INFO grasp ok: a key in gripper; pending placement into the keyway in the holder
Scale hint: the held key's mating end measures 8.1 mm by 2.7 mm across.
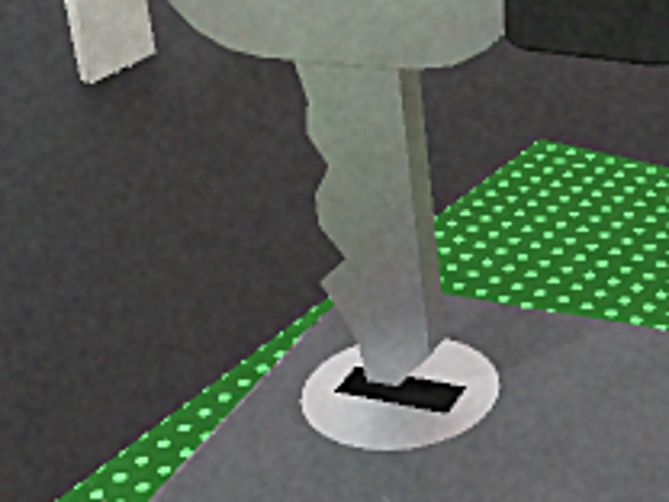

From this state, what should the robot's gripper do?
Tilt the key's tail end 2° to the near side, pivoting on its tip. Shift the key 1 mm right and 1 mm to the near side. Then slide it straight in.
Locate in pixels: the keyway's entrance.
(400, 389)
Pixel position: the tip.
(390, 373)
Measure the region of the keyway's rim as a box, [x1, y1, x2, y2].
[333, 366, 467, 414]
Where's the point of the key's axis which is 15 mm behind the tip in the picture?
(367, 183)
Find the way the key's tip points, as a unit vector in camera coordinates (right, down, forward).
[0.09, 0.88, 0.46]
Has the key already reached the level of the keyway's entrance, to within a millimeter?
yes
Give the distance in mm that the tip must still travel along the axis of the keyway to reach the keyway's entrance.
1 mm
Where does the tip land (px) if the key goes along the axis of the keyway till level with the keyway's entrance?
(391, 379)
